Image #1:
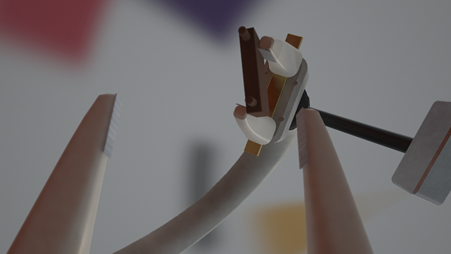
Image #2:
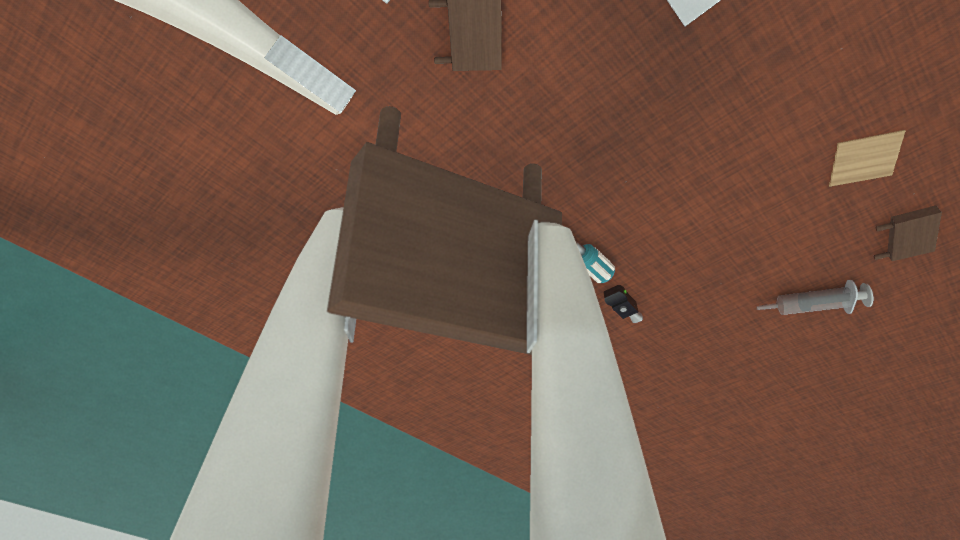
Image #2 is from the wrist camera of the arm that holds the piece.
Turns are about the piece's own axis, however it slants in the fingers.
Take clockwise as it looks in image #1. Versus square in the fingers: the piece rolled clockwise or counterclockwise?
Counterclockwise
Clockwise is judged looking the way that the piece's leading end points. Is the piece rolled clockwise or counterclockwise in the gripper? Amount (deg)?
26.8 degrees clockwise
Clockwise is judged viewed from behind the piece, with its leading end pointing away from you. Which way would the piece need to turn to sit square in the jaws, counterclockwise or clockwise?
Counterclockwise
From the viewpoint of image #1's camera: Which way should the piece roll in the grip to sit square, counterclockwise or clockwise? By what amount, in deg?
26.8 degrees clockwise
